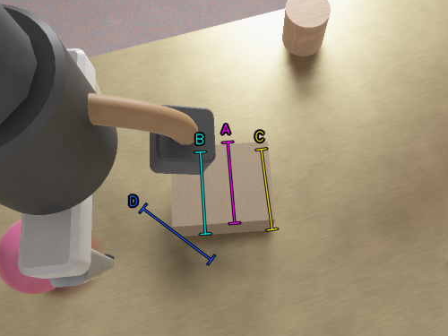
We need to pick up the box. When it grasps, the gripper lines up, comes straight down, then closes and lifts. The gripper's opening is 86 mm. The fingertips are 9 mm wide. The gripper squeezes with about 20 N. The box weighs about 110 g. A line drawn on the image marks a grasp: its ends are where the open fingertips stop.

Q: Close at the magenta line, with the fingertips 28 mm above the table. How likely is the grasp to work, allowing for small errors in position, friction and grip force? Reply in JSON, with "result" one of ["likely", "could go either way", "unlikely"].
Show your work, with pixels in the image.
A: Open fingertips: (227, 142) and (234, 223)
Way in: a finger hits the box at (229, 218).
Answer: {"result": "unlikely"}
